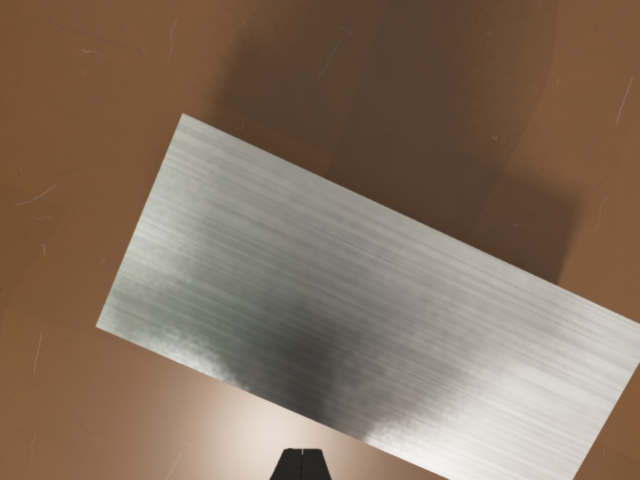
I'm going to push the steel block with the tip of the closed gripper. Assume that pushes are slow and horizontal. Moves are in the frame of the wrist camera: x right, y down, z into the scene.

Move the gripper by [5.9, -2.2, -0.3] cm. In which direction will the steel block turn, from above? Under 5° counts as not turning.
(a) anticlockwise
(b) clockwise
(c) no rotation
a

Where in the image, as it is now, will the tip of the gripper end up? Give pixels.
[502, 382]

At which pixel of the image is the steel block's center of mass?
[366, 303]

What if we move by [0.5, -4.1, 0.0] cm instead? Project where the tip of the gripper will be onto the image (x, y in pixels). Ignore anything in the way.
[318, 315]

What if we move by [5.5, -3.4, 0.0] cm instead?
[487, 340]

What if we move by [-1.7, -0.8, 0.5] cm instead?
[249, 421]

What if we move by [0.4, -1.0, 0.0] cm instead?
[315, 421]
